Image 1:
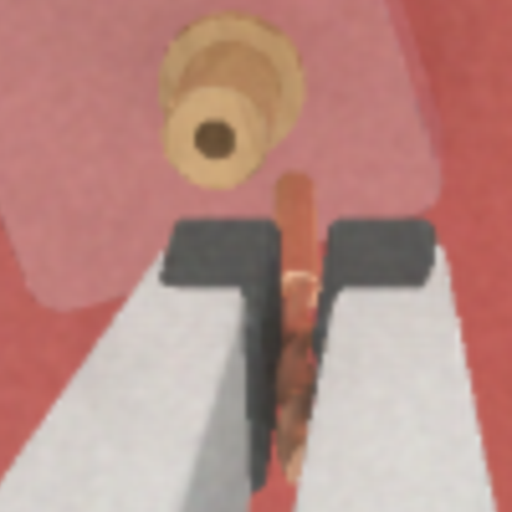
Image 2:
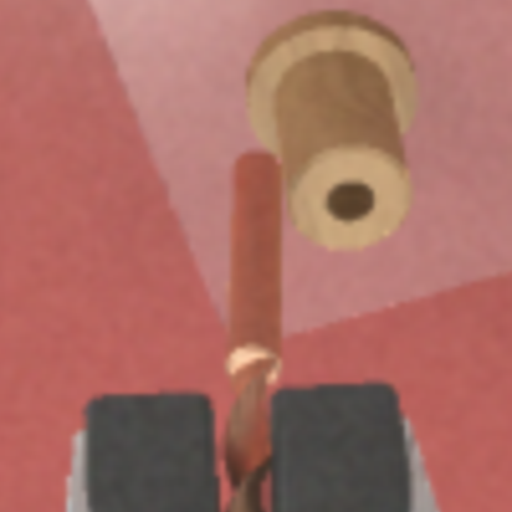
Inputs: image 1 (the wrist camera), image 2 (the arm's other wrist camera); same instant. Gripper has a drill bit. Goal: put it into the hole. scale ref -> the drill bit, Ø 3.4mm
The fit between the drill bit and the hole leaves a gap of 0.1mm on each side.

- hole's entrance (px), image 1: (215,139)
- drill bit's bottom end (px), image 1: (294,188)
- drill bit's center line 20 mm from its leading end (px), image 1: (297,282)
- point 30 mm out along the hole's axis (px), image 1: (171,283)
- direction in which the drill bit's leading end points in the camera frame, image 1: [-0.08, -0.28, 0.96]
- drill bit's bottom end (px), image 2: (257,167)
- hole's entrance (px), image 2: (350,201)
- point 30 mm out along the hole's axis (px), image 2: (398,489)
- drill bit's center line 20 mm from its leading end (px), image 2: (253,350)
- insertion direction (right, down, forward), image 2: [-0.05, -0.58, 0.81]
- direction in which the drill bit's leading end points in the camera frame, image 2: [0.03, -0.59, 0.81]
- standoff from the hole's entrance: 1 mm
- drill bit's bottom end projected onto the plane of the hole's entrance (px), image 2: (256,160)
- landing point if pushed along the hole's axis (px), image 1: (295,184)
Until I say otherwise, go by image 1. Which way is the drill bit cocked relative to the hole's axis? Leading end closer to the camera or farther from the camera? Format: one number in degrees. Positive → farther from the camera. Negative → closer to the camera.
1
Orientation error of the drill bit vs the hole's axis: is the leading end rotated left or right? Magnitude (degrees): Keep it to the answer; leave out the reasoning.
4° left
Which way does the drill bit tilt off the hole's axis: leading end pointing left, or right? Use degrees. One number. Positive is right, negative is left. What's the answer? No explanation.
-4
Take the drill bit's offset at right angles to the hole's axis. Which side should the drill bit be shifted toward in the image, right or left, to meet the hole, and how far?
Left, 7 mm
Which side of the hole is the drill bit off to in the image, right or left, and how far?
Right, 7 mm
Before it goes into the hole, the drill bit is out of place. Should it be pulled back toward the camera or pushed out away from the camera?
Pulled back
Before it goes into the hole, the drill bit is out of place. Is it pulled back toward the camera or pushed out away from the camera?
Pushed out
